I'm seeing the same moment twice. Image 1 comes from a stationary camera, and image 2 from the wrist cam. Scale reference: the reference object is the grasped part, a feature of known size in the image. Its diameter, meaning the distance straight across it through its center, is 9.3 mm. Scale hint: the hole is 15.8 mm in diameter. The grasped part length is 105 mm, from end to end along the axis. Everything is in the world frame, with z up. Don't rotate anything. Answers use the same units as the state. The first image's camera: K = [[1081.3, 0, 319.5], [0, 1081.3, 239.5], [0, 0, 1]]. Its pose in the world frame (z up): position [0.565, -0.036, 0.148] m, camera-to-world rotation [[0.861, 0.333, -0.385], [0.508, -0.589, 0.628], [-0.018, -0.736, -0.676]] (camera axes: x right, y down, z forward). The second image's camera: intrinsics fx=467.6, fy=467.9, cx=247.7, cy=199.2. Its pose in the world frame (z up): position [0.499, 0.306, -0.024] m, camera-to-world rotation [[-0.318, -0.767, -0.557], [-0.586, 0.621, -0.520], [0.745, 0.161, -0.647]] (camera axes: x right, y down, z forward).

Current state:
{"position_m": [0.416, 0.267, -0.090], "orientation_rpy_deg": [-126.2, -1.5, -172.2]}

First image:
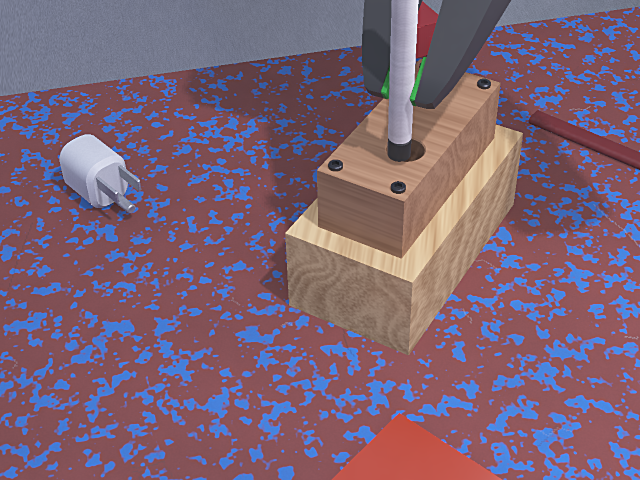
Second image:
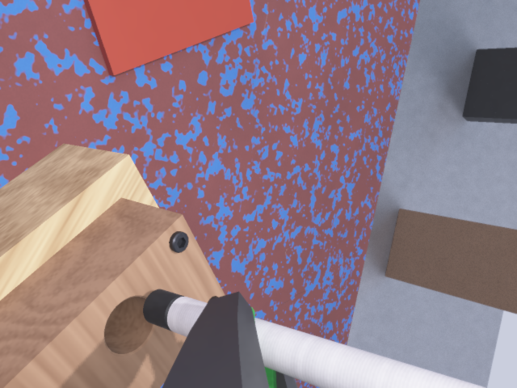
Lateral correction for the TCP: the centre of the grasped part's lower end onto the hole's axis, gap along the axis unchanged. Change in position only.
[-0.001, 0.008, 0.000]
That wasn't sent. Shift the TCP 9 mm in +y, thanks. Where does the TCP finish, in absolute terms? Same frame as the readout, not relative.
[0.416, 0.276, -0.090]
